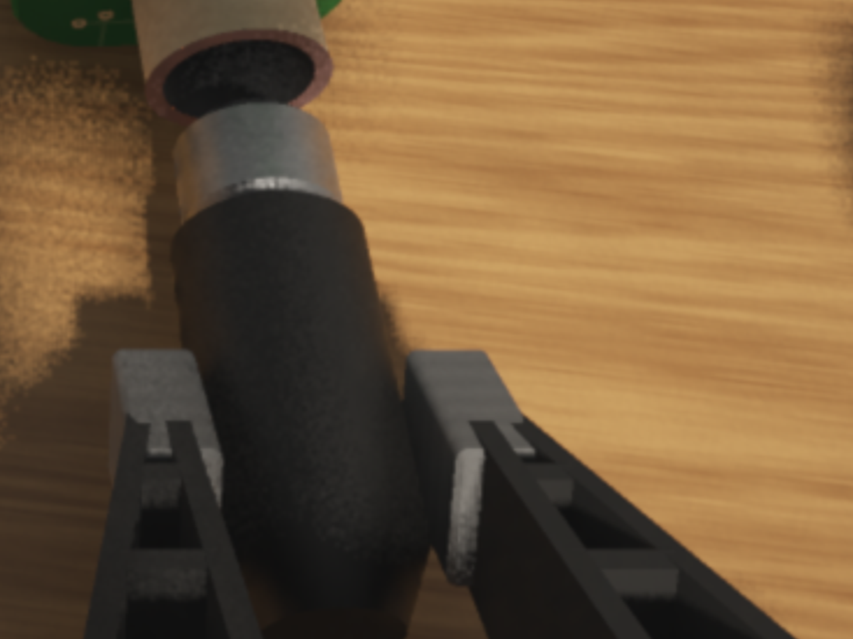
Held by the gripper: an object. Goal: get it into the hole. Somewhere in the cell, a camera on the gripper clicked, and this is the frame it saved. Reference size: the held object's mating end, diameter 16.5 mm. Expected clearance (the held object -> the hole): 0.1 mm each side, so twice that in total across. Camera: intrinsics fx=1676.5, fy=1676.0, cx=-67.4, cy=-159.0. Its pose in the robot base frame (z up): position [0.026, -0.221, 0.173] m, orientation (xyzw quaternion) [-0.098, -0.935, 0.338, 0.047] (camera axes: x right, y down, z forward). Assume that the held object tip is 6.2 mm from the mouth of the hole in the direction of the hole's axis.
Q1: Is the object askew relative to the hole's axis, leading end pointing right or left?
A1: right

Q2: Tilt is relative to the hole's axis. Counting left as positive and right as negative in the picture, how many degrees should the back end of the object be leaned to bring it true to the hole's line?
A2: -2°

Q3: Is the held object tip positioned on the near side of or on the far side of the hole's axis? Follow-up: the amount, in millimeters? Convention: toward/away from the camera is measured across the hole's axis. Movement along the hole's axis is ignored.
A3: 0.0 mm

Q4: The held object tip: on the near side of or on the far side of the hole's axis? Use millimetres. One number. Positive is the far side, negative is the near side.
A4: 0.0

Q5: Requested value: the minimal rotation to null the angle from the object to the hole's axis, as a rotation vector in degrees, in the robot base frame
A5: [-5, 1, 3]

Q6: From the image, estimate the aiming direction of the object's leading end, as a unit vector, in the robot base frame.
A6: [-0.21, -0.97, -0.09]

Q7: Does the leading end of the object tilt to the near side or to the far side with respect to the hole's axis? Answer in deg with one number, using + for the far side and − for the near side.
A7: 6

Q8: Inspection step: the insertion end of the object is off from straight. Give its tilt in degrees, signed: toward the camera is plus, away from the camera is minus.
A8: -6°

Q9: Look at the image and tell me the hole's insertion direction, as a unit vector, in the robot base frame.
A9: [-0.16, -0.99, 0.00]
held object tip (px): (248,130)
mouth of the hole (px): (238,80)
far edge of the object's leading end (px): (254,160)
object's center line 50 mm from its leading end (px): (328,612)
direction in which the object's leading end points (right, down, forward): [0.00, -0.70, 0.71]
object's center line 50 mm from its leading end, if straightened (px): (351,629)
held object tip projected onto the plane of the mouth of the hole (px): (238,80)
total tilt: 6°
